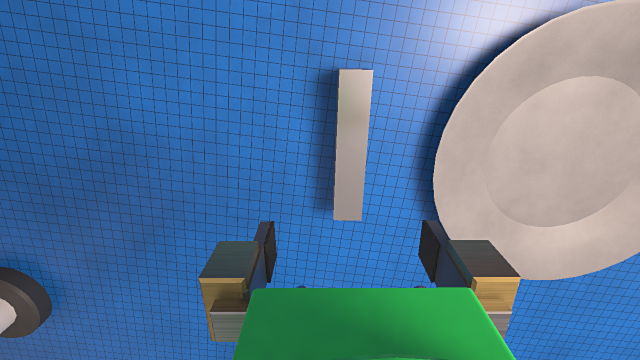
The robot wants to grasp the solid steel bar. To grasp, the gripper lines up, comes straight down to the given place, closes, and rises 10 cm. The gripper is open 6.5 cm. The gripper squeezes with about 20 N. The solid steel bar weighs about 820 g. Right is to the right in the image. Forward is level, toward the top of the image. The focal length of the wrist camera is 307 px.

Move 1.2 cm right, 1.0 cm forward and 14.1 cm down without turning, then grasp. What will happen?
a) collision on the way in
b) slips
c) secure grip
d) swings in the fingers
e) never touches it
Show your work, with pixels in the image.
Open fingertips: [312, 138] and [388, 137]
Their height above the table: 1.8 cm
Way in: clear.
The fingers overlap it by 1.3 cm from their tips.
Width at the pads: 2.5 cm
Once gripped, the pads press on it head-on.
Weight: about 820 g
Center of mass: [349, 147], 0.9 cm horizontally from the middle of where it's gripped
The pads can hold that.
Answer: c

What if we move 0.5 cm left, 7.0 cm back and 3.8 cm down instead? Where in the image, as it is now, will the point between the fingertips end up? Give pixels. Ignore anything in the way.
[332, 296]

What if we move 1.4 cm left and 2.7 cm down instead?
[317, 209]

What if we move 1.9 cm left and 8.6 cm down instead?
[312, 170]
